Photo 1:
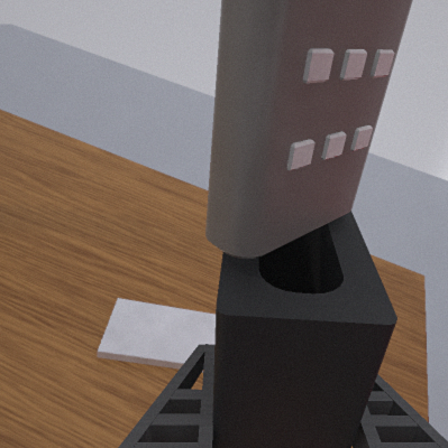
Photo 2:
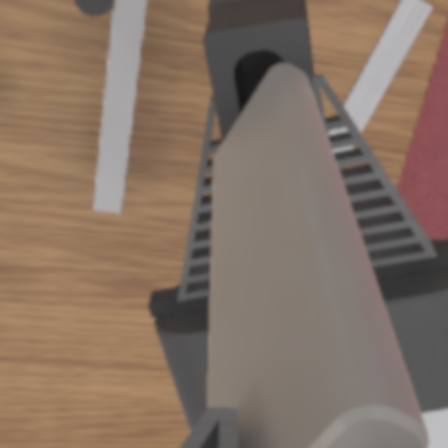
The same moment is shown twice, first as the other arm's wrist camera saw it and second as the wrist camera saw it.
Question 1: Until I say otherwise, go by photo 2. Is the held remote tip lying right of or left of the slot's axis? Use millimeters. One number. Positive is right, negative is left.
-2.2
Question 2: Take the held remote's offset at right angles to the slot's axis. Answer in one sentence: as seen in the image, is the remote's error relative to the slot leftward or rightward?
Its error is leftward.
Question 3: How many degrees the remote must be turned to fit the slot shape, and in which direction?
42° counterclockwise
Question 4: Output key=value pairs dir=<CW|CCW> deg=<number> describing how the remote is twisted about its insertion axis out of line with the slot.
dir=CW deg=42
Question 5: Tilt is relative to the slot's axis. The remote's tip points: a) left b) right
a
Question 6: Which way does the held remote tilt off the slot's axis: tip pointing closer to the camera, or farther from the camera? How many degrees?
0 degrees
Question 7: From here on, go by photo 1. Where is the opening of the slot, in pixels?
(295, 233)
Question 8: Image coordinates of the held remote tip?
(285, 222)
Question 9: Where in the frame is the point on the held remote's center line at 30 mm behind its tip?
(319, 48)
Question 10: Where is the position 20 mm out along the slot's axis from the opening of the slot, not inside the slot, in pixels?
(310, 129)
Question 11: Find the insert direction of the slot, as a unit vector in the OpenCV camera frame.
[-0.08, 0.82, 0.57]
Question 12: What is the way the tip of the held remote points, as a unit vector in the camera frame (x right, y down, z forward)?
[-0.13, 0.81, 0.57]
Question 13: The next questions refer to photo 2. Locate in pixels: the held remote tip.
(259, 124)
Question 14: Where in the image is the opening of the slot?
(267, 121)
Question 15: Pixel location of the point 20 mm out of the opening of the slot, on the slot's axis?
(267, 149)
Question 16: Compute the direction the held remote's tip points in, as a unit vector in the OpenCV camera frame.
[-0.03, -0.56, 0.83]
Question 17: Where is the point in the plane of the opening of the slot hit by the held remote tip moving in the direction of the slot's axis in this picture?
(259, 121)
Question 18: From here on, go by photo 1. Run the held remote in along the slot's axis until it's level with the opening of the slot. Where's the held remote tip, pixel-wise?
(284, 232)
